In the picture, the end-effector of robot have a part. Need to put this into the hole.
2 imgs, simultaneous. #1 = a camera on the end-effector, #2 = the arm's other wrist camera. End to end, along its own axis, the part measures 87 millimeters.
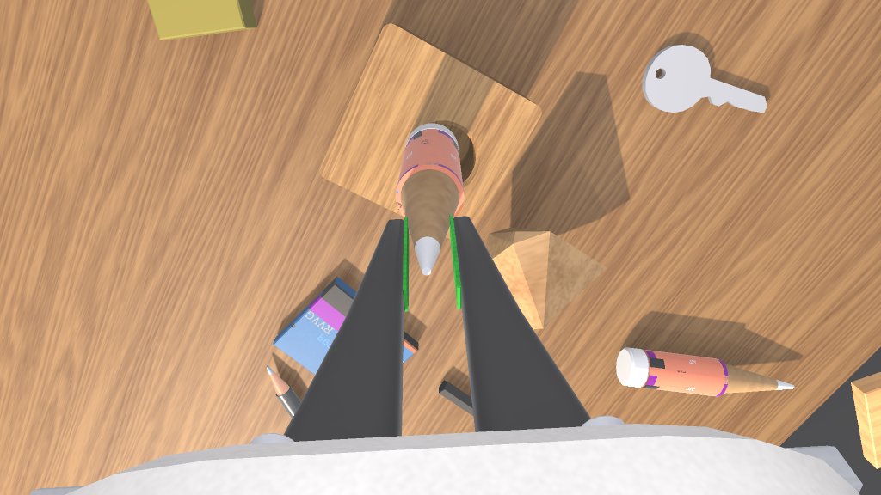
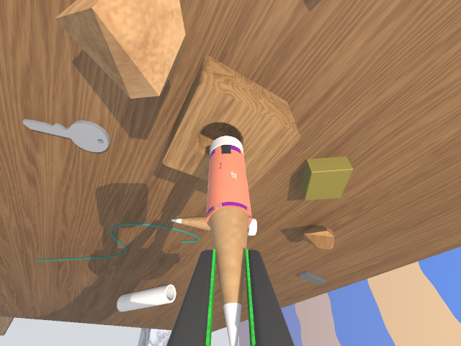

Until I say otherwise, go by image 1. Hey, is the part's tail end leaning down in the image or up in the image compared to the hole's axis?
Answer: Down

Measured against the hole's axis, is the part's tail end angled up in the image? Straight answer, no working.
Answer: No

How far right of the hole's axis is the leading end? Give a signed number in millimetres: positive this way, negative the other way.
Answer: -3.8

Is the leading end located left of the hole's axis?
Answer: Yes

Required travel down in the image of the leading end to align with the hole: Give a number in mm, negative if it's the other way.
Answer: 3.6

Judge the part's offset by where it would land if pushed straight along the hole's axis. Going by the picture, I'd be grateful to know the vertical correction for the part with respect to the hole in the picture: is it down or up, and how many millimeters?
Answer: Down, 3.6 mm

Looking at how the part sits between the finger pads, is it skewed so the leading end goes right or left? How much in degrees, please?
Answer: Right, 2 degrees

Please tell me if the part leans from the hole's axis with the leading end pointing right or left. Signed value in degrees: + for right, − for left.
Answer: 1

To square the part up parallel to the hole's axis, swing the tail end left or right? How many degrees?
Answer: Right, 1 degree
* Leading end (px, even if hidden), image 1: (432, 148)
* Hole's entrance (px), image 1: (442, 158)
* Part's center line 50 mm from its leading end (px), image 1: (429, 201)
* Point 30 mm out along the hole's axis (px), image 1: (445, 182)
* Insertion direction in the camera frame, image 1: [-0.02, -0.39, 0.92]
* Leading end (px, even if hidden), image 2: (226, 148)
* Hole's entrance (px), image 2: (219, 142)
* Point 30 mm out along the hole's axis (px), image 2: (218, 184)
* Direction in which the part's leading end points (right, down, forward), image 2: [-0.04, -0.68, 0.74]
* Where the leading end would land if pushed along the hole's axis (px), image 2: (226, 148)
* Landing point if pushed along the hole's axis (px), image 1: (432, 148)

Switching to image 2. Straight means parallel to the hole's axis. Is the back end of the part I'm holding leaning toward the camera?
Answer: Yes.

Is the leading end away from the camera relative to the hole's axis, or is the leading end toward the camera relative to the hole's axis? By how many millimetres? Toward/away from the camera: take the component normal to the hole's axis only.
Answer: Away, 3.5 mm

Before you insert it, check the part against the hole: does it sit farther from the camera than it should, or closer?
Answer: Farther
